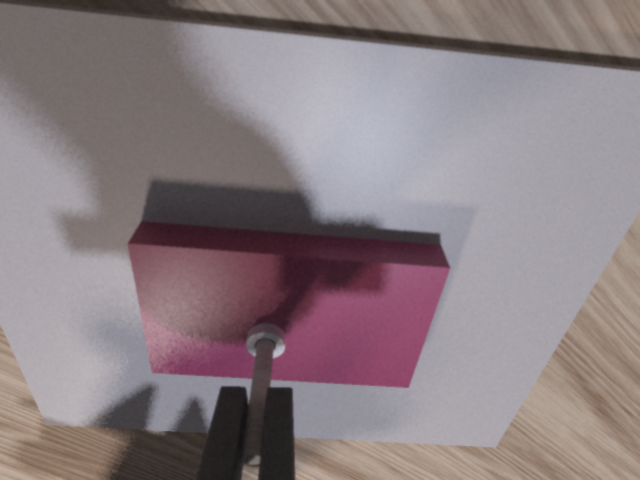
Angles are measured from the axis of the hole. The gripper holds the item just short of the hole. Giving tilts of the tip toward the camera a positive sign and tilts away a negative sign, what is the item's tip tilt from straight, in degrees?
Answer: +5°
